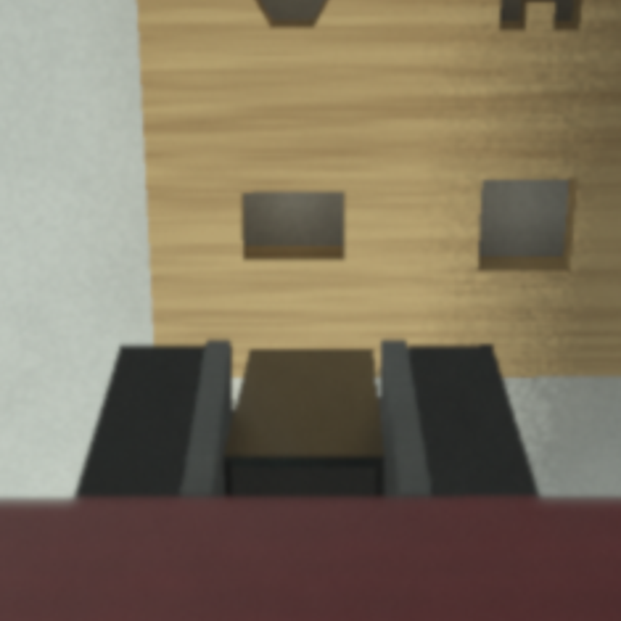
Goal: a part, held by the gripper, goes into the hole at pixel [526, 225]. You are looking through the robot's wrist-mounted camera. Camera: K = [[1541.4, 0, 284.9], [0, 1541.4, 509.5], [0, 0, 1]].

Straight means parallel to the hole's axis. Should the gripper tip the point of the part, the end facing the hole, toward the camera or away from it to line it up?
Toward the camera
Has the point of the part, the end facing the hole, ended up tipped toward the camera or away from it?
Away from it
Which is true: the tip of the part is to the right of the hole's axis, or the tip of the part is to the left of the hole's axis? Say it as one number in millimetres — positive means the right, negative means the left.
-21.8
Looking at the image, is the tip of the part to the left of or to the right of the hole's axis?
Left
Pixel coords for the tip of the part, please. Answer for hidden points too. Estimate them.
[311, 407]
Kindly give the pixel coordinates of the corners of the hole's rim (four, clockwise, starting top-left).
[482, 179], [577, 178], [570, 270], [477, 271]
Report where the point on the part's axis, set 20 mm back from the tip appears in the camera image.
[306, 485]
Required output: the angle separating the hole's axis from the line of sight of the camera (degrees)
18.4°
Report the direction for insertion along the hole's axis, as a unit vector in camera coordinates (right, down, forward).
[0.01, -0.45, 0.89]
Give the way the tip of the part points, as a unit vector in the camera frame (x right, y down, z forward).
[0.03, -0.32, 0.95]
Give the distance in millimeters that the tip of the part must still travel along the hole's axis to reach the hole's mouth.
45.1 mm
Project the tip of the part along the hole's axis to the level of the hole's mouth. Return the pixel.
[309, 234]
